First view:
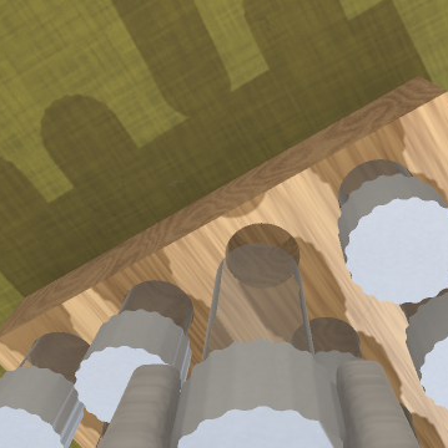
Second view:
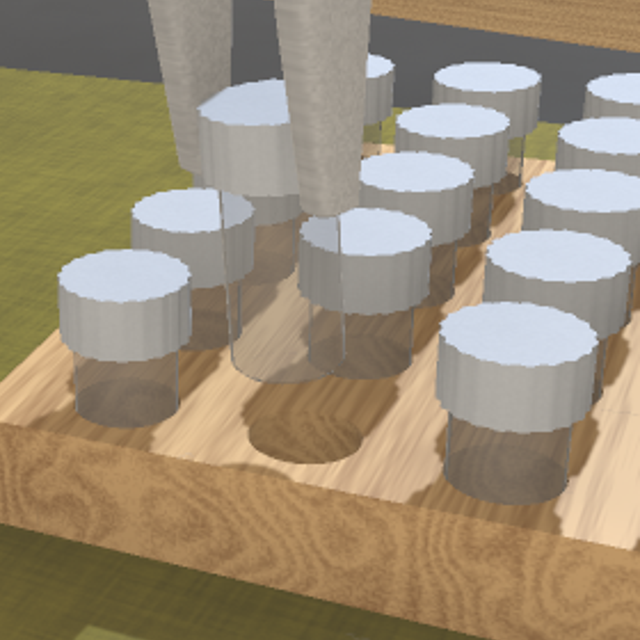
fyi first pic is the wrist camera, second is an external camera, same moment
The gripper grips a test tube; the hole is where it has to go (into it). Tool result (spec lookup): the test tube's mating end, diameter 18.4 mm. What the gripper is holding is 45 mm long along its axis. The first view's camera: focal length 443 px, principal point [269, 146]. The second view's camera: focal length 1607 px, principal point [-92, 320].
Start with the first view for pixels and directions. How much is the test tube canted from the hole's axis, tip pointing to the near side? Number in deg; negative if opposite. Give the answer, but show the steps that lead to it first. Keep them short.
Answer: If it were straight, the test tube would be seen about 35° from end-on
It's seen about 32° from end-on
Its rear end leans 35 - 32 = 3° to the near side, so its tip points to the far side
So: -3

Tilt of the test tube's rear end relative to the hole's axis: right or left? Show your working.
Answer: Tip at [258, 278]
30 mm back along its center line: [258, 387]
If it were straight, that would be at [249, 396]
The difference has a component of 8.4 px right
At about 6.55 px/mm, that's 8.4 / 6.55 = 1.3 mm
Its rear end leans asin(1.3 / 30) = 2° that way, so its tip points left
So: Right

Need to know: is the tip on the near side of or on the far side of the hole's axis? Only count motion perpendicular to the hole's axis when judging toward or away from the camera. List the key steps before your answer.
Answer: The first view: tip at [258, 278], hole at [262, 256]
The second view: tip at [288, 361], hole at [304, 436]
Let g be the gap along the axis, d the offset away from the first view's camera, and s the offset to the right in the first view
s ≈ -0.6 mm
In the first view it looks 4.8 mm out along the axis: 0.54 g + 0.84 d = 4.8
In the second view it looks 12.2 mm out along the axis: 0.87 g + 0.3 d + 0.38 s = 12.2
Solving: g = 15.8 mm, d = -4.5 mm
So: Near side
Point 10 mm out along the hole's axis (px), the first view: [260, 280]
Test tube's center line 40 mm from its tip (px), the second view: [274, 131]
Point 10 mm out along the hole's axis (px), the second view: [306, 384]
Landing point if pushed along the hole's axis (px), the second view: [286, 444]
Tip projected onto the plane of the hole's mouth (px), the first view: [261, 241]
